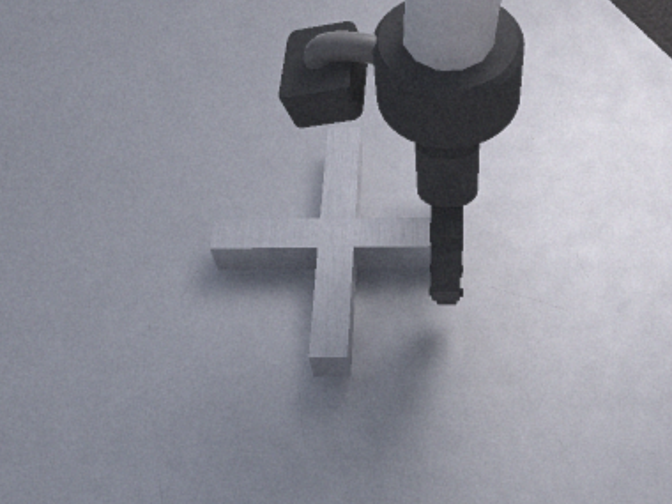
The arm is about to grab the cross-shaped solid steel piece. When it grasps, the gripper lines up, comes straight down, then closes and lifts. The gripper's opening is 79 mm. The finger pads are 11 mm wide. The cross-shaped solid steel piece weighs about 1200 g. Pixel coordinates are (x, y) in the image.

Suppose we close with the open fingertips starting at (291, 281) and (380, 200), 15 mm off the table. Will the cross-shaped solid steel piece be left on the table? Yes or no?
No
